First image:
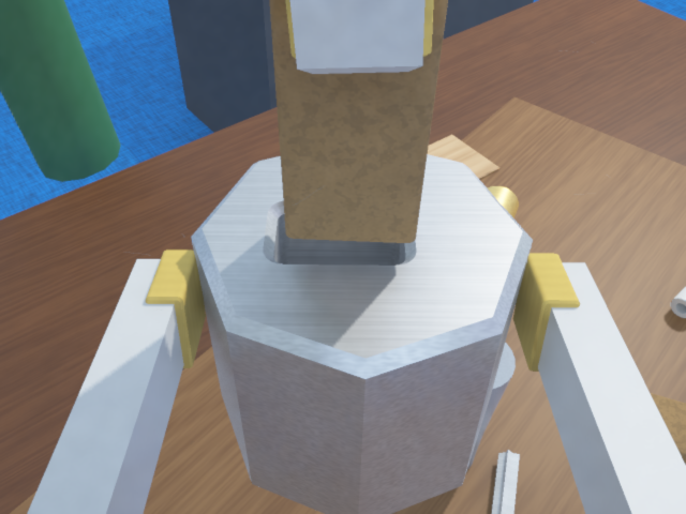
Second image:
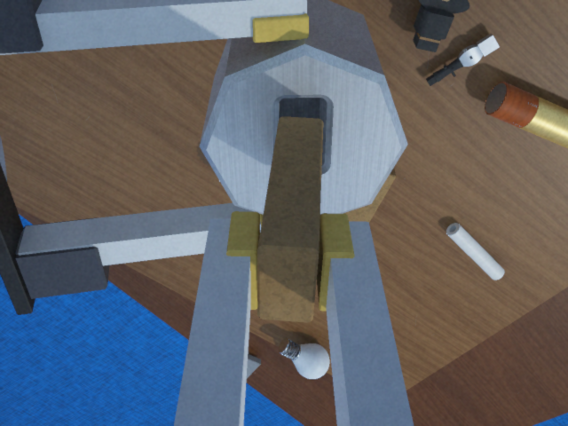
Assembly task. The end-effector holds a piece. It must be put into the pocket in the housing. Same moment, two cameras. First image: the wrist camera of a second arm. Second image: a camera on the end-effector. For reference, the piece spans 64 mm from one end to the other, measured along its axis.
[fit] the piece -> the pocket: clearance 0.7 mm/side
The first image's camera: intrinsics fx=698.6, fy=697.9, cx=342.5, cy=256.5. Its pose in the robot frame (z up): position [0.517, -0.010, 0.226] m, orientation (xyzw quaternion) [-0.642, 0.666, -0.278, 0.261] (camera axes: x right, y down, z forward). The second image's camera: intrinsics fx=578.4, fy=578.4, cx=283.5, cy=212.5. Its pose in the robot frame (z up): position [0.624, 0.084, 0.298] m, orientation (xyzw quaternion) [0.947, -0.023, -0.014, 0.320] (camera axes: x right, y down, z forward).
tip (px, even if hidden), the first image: (351, 216)
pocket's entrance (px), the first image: (339, 231)
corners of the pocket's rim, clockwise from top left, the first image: (277, 206), (402, 207), (407, 258), (272, 257)
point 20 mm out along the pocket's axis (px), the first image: (340, 152)
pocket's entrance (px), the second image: (302, 137)
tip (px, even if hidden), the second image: (299, 150)
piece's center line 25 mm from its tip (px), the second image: (295, 194)
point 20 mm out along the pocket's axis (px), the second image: (304, 169)
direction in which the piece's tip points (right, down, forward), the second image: [0.07, -0.61, 0.79]
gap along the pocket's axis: 5.0 mm
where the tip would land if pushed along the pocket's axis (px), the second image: (299, 143)
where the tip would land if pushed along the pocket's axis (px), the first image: (351, 235)

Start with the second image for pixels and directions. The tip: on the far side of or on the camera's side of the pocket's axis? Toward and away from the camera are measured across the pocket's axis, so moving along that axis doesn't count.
far side

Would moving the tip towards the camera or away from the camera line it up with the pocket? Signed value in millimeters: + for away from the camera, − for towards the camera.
-2.3

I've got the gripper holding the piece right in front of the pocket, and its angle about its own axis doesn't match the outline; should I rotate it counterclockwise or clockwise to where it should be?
Rotate it 2° counterclockwise.

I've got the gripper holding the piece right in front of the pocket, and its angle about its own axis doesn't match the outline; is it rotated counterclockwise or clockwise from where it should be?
It's rotated 2° clockwise from where it should be.

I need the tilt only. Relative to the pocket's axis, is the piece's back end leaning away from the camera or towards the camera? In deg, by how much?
0°

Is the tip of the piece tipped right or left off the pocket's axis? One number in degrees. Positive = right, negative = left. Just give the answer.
4

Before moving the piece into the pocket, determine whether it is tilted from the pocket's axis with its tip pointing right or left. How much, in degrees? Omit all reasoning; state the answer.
4° right
